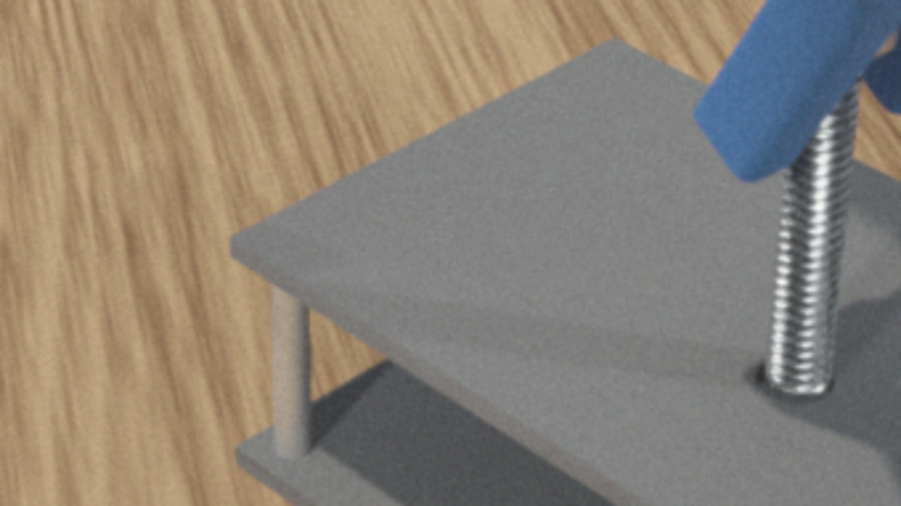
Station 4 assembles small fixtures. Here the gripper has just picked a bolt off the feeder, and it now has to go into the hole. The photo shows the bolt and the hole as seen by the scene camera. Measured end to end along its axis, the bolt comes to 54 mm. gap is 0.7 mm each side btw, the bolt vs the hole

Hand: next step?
It's lined up and straight, so guide it straight in.
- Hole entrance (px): (794, 379)
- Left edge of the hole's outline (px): (755, 374)
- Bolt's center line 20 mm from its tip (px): (810, 239)
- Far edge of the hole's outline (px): (797, 355)
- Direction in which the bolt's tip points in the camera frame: [-0.03, 0.87, 0.49]
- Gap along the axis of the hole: 0.2 mm
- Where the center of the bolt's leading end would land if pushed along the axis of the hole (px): (797, 378)
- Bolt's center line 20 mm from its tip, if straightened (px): (811, 239)
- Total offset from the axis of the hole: 0.4 mm
